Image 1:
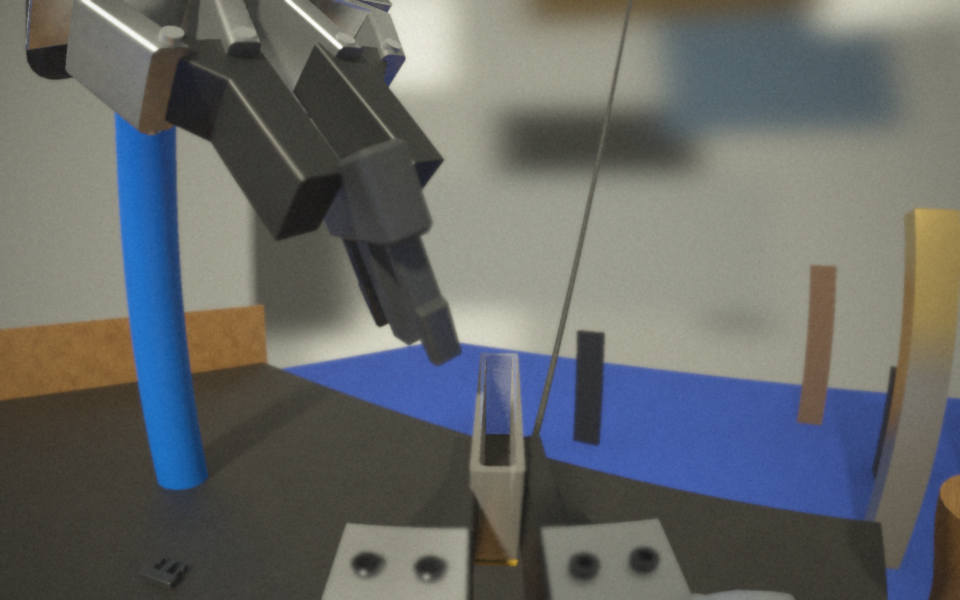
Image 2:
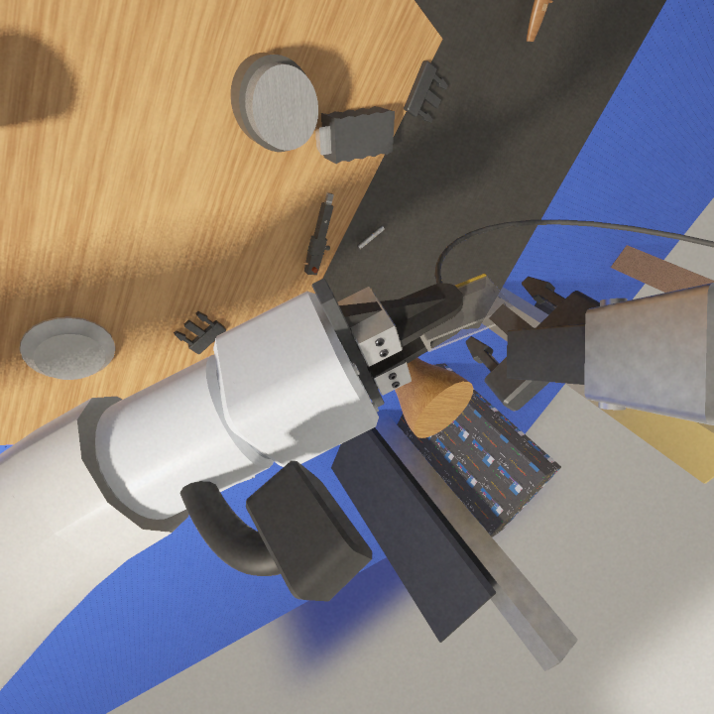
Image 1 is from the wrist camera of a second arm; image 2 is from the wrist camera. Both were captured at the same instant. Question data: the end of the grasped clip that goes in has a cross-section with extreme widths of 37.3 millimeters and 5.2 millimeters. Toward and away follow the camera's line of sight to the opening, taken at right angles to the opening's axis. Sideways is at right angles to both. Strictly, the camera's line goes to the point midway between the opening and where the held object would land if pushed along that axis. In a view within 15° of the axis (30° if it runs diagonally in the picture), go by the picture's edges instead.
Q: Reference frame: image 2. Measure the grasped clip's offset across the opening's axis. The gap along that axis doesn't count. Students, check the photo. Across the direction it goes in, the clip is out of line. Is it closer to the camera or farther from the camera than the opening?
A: Closer
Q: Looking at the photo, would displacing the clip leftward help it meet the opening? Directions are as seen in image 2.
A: Yes
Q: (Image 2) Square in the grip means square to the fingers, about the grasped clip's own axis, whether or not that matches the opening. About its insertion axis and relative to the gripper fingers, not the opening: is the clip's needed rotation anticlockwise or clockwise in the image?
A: anticlockwise
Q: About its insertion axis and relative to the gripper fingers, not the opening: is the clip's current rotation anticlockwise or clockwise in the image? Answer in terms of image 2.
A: clockwise
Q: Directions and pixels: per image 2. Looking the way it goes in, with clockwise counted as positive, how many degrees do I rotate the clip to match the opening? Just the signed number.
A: +34
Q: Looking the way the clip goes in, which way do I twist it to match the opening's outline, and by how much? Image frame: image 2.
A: Clockwise, 34°
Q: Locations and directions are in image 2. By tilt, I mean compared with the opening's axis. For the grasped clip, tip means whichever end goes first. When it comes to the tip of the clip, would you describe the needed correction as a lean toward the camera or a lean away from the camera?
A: Toward
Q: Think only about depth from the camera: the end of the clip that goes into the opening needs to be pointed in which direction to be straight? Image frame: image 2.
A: Toward the camera
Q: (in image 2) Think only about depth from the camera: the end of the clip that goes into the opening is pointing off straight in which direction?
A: Away from the camera
